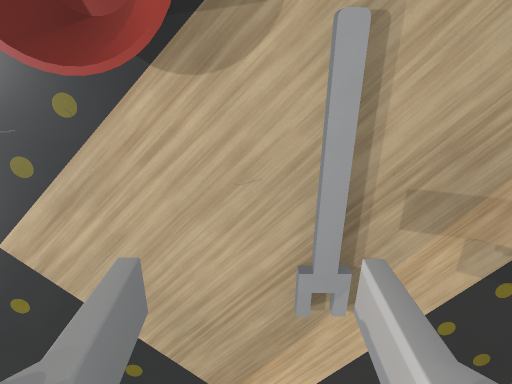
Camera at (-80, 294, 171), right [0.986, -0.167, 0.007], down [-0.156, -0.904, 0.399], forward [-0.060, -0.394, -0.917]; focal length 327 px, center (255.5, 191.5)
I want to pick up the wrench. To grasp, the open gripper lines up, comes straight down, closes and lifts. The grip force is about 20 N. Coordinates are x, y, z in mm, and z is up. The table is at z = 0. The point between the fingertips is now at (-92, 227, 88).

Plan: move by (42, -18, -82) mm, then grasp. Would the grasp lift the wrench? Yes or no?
Yes
